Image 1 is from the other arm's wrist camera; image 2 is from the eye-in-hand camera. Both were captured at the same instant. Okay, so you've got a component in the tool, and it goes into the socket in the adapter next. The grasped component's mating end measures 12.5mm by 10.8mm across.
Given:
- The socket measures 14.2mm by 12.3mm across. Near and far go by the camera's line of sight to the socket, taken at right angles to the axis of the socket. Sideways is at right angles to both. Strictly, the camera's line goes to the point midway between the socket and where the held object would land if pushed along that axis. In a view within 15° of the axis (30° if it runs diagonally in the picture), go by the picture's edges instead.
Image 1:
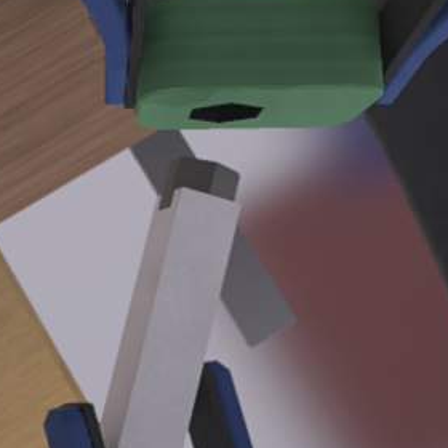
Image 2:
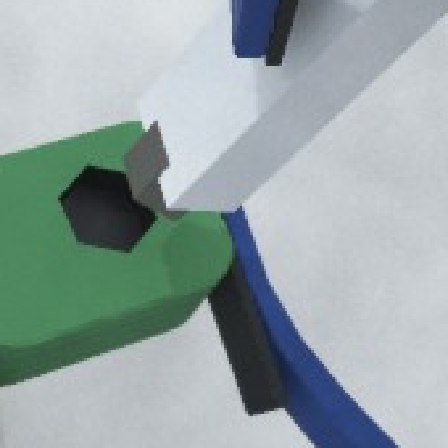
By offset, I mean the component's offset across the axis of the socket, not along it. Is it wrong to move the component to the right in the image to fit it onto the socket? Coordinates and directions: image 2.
Yes
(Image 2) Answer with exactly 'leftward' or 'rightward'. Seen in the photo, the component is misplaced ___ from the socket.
rightward
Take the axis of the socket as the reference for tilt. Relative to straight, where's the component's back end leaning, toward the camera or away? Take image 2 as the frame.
It's leaning away from the camera.
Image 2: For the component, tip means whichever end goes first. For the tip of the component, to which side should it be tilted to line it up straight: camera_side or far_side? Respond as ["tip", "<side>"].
["tip", "far_side"]
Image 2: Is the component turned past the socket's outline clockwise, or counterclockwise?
clockwise
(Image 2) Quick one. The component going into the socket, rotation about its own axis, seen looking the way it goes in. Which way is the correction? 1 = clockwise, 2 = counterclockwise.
2
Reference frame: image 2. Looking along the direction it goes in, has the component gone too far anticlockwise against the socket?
No
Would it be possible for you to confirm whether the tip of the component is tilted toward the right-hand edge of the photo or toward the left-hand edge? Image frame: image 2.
It is tilted toward the left-hand edge.
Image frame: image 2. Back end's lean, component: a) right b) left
a
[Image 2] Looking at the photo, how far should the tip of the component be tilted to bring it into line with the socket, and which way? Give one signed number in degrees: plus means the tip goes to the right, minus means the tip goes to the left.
10°
